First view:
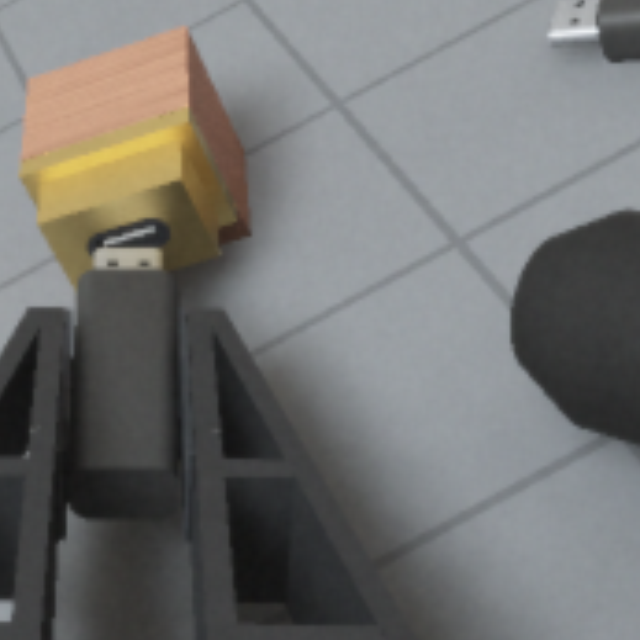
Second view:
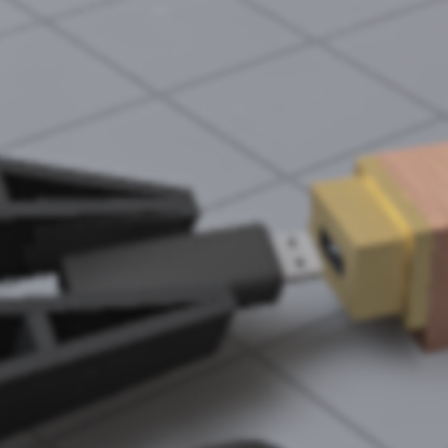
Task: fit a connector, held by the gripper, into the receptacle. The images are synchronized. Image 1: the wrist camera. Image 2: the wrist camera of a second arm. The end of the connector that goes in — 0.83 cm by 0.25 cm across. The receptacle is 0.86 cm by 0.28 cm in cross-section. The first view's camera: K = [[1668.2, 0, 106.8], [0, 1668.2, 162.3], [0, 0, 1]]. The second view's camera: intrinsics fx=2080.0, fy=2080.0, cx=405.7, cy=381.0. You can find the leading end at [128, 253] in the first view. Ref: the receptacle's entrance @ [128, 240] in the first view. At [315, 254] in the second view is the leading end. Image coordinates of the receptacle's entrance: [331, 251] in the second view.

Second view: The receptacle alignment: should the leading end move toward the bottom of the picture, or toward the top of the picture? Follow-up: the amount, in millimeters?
0.0 mm
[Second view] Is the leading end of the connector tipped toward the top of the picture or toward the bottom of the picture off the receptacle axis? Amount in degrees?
down, 0.3 degrees
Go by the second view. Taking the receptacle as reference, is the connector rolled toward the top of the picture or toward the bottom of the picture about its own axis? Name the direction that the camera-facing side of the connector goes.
down
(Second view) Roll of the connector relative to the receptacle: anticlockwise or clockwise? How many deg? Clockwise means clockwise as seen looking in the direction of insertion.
clockwise, 22.8 degrees
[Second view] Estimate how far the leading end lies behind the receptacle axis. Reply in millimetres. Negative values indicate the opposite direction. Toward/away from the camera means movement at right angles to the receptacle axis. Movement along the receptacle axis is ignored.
0.0
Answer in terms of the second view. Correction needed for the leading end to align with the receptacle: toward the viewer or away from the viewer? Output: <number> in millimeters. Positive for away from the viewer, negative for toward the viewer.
0.0
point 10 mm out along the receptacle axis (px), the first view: [128, 295]
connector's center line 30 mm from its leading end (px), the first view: [124, 436]
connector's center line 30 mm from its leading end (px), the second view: [121, 288]
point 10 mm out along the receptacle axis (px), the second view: [268, 262]
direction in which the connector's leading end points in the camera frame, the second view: [0.92, -0.18, 0.35]
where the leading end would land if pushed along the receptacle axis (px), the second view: [331, 251]
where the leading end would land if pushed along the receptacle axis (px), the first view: [128, 240]
